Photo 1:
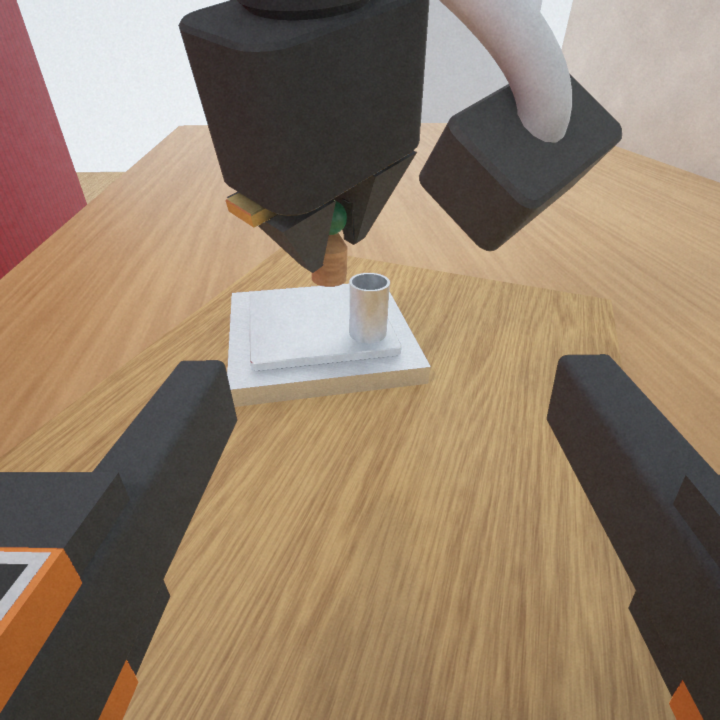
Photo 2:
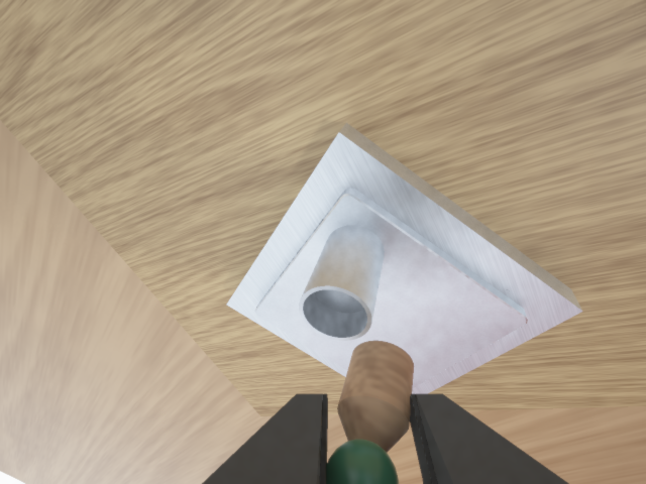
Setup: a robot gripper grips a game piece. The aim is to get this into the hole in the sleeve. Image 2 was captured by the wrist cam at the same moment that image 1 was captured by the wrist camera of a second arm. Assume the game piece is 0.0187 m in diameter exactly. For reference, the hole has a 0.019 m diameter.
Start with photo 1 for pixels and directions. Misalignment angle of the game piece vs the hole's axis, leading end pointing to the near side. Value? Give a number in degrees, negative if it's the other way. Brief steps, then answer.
If it were straight, the game piece would be seen about 64° from end-on
It's seen about 65° from end-on
Its back end leans 65 - 64 = 1° to the far side, so its leading end points to the near side
=> 1
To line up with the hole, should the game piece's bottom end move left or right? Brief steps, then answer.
Leading end at (329,279), hole at (369,281)
Gap along the axis ≈ 0.5 mm
Pushed straight in, it lands at (329,280)
Its miss has a component of 40.6 px left
Scale that way ≈ 1.88 px/mm
Offset = 40.6 / 1.88 = 21.6 mm
=> Right
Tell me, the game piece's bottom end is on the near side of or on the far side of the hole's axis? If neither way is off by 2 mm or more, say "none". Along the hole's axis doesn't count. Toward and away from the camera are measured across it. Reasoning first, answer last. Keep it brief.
Photo 1: leading end at (329,279), hole at (369,281)
Photo 2: leading end at (382,360), hole at (334,314)
Let g be the gap along the axis, d the offset away from photo 1's camera, and s the offset to the right in photo 1
s ≈ -21.6 mm
In photo 1 it looks 0.5 mm out along the axis: 0.9 g + 0.44 d + 0.02 s = 0.5
In photo 2 it looks 17.9 mm across the axis (right is positive): -0.52 d - 0.86 s = 17.9
Solving: g = 0.4 mm, d = 1.3 mm
=> none
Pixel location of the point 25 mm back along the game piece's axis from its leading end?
(329,233)
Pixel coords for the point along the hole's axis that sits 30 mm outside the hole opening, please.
(371,226)
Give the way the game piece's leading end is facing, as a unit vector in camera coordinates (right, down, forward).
[-0.04, 0.81, 0.58]
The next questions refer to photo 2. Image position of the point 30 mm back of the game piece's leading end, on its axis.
(363,467)
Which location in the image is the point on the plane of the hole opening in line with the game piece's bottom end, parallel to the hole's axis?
(382,359)
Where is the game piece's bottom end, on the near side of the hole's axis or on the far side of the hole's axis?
Far side
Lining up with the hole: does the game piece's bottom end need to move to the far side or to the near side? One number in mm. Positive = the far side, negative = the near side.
-14.1
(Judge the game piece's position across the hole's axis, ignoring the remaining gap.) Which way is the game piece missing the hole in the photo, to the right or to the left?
It's missing it to the right.
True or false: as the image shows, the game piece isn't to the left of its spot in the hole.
True
